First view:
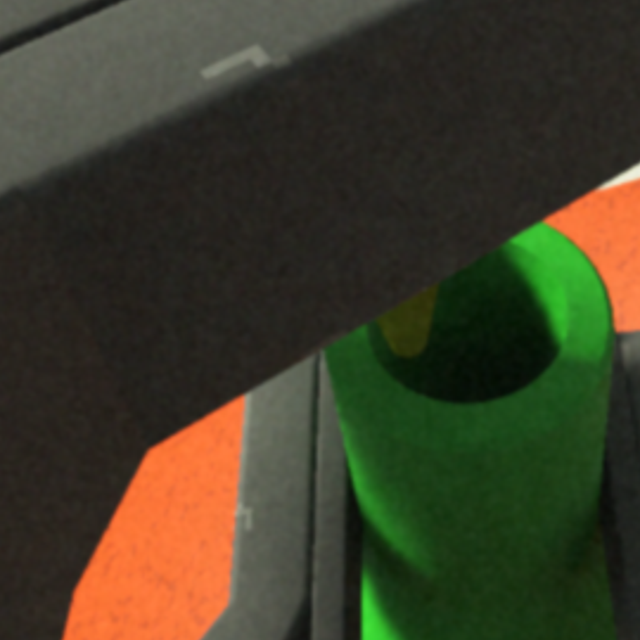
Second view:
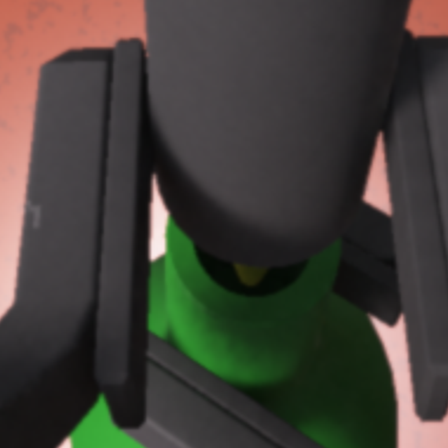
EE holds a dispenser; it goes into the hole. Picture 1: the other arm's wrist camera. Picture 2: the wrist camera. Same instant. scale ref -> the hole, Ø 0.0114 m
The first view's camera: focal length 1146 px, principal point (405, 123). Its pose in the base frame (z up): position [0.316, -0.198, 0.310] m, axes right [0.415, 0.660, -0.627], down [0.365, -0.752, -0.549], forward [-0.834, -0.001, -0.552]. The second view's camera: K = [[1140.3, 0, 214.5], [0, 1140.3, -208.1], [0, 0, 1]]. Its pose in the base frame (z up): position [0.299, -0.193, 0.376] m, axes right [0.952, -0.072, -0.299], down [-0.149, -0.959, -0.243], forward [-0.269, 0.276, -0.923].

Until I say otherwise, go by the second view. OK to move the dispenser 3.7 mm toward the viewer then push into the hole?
Not yet. That move goes the wrong way. Shift the dispenser 3.7 mm away from the viewer. Then slide it straight in.
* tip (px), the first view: (408, 341)
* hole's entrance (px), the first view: (466, 313)
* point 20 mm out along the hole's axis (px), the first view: (448, 54)
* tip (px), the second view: (250, 274)
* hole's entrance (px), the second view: (252, 234)
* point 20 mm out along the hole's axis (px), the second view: (263, 132)
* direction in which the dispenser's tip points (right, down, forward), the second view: [-0.01, 0.69, 0.72]
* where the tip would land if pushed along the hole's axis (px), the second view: (250, 274)
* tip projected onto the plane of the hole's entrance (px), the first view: (408, 342)
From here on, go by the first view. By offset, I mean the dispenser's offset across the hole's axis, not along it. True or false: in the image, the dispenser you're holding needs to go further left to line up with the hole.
False
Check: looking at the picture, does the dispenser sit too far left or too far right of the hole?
Too far left
